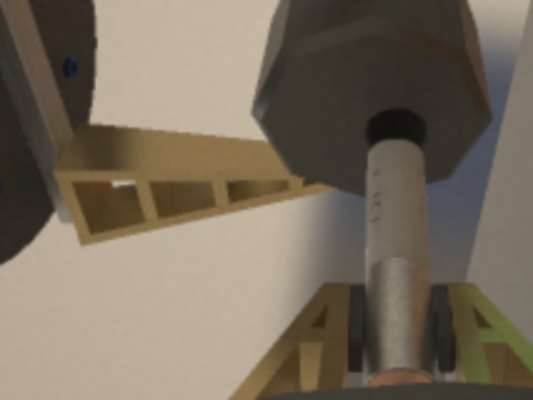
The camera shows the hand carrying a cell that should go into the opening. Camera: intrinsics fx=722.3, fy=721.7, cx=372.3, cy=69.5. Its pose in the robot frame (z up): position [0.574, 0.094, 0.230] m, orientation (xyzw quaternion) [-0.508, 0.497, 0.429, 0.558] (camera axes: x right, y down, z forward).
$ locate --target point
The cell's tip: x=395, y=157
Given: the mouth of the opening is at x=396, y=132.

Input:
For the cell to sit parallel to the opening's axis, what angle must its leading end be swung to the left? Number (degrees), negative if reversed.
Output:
0
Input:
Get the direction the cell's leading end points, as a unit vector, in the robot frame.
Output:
[0.73, 0.68, 0.08]
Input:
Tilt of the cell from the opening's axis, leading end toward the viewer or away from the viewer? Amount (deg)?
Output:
Toward, 2 deg
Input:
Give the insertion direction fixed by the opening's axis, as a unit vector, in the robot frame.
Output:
[0.70, 0.71, 0.06]
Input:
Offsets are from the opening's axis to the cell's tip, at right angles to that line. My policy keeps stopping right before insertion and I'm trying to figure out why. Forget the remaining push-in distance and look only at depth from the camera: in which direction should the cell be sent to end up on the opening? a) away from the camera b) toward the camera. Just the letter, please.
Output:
b
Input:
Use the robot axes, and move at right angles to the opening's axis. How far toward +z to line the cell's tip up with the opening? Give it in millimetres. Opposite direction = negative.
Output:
0.5
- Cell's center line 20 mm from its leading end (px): x=397, y=246
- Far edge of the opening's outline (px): x=397, y=154
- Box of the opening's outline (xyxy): [366, 110, 427, 154]
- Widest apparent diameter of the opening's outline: 60 px
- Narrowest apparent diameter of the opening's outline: 44 px
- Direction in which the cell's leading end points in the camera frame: [0.01, -0.65, 0.76]
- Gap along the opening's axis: 1.0 mm
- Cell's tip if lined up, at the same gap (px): x=396, y=136
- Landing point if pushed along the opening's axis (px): x=395, y=153
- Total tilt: 2 deg
